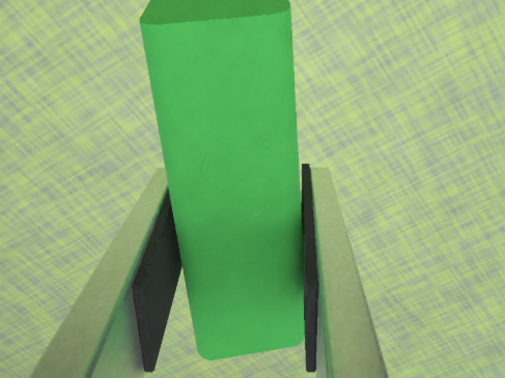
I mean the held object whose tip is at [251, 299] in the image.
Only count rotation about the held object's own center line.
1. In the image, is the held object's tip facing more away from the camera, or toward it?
Away
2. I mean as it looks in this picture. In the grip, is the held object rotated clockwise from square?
No
